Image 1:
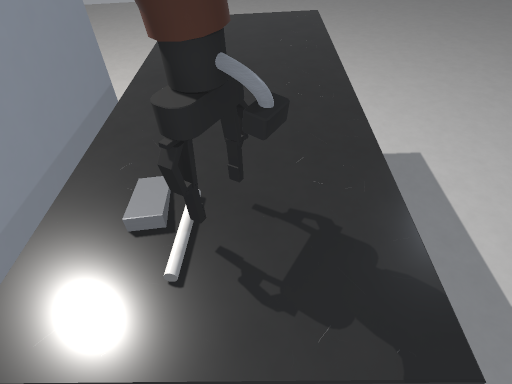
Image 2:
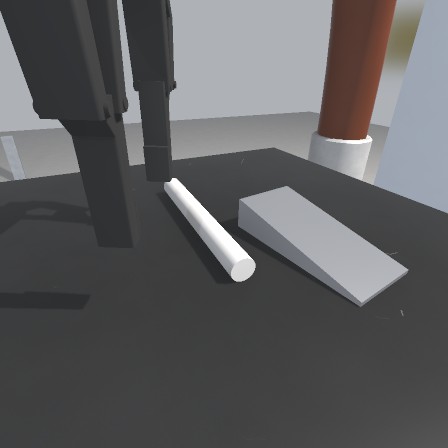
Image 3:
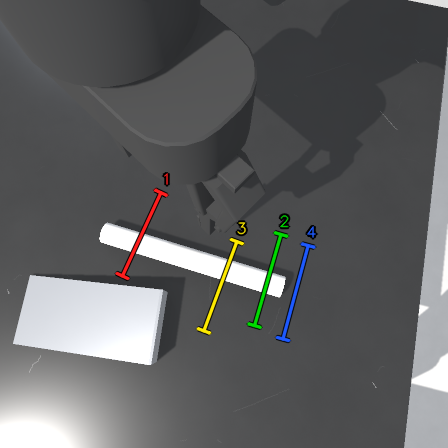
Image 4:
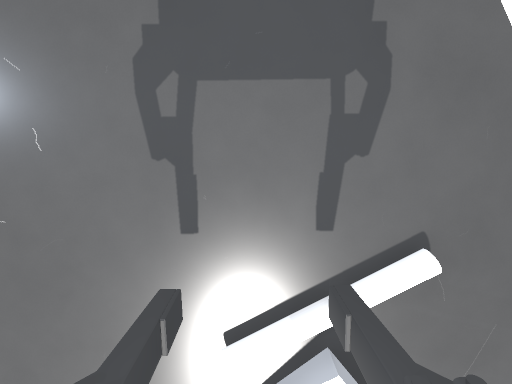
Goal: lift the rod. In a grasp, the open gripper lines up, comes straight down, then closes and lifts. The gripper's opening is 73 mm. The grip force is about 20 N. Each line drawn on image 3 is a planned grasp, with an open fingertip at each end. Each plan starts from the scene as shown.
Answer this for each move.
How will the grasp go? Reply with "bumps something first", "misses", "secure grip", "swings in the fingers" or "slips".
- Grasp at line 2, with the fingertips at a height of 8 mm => secure grip
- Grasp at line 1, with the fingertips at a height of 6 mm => bumps something first
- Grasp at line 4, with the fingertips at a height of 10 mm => misses
